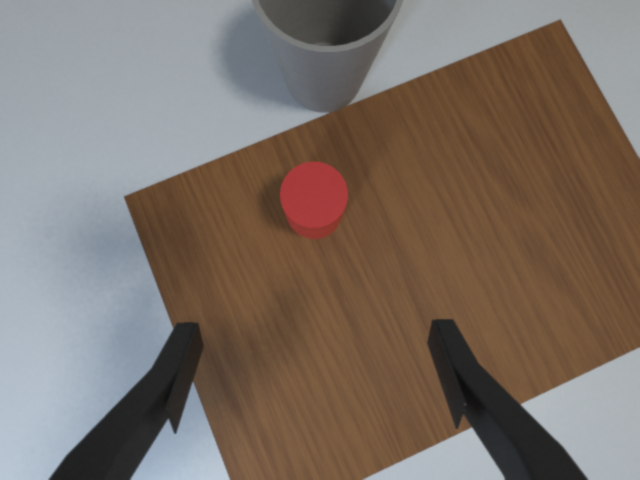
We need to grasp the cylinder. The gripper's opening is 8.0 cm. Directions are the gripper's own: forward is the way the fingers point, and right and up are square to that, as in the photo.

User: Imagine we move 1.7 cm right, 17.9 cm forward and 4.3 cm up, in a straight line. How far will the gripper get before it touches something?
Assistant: All the way
